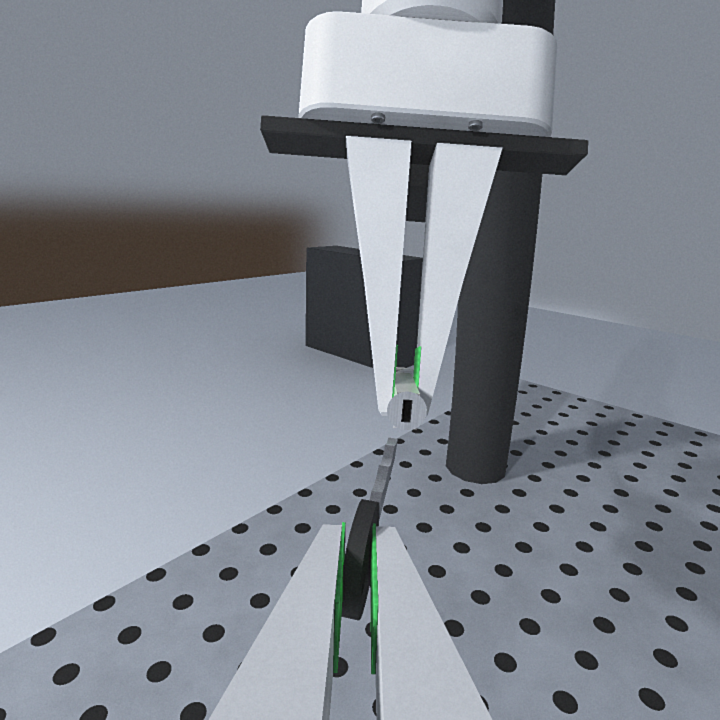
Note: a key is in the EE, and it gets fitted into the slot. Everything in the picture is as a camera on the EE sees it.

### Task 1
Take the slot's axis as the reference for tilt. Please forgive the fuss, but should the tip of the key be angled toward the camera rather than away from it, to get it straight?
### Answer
No
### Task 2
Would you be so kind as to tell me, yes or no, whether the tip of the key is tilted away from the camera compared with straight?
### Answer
No
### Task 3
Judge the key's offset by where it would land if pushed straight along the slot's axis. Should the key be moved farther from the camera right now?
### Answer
No
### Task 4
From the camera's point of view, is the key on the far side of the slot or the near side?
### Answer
The far side
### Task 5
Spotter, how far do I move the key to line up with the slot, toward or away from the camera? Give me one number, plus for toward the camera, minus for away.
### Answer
+1.1 mm
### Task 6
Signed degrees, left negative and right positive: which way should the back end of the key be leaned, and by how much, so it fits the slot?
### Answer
+14°
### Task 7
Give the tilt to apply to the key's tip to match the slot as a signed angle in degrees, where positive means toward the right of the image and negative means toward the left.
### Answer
-14°
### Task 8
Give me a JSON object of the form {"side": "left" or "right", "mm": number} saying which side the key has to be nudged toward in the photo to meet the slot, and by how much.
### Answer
{"side": "right", "mm": 6.3}
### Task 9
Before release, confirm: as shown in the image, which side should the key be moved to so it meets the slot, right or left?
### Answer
Right
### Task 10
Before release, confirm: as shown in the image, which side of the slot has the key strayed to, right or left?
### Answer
Left
